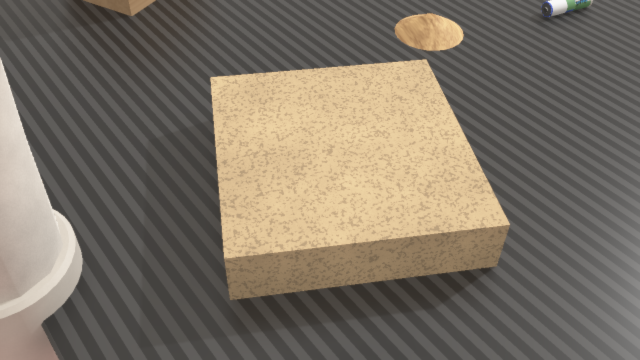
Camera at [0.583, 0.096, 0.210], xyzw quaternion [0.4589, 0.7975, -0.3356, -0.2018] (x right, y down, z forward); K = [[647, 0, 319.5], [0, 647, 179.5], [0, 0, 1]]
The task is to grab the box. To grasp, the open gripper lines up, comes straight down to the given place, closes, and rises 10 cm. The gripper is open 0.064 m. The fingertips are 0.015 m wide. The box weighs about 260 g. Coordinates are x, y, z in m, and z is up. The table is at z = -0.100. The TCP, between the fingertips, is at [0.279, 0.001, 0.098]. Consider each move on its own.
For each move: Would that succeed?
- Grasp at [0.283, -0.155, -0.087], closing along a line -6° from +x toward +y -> No.
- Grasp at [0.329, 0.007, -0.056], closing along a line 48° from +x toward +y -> No.
